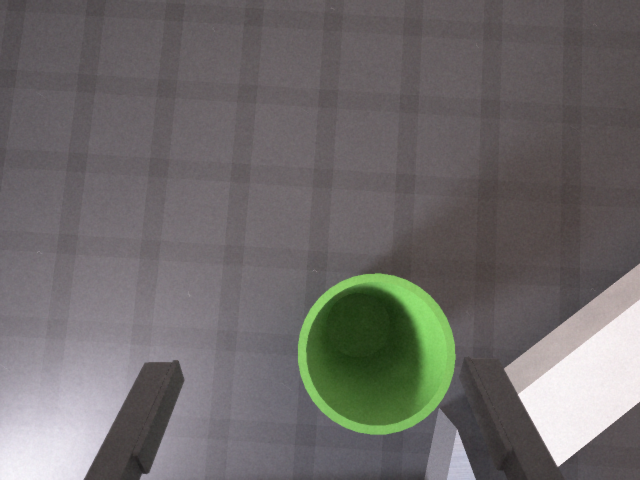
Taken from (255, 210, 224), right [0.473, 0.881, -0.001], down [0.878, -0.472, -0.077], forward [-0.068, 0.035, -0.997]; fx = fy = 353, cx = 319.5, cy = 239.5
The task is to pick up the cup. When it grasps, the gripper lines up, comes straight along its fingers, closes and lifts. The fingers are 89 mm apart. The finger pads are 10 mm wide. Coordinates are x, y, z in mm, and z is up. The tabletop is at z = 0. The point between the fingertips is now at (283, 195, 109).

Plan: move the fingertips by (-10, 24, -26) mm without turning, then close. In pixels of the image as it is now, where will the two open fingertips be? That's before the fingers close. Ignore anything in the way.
(251, 297) and (475, 295)

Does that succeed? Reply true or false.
false

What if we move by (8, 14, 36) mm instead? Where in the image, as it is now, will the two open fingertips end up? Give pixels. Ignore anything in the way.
(190, 418) and (598, 413)

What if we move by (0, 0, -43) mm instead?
(220, 341) and (422, 338)

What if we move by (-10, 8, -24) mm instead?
(212, 318) and (441, 315)
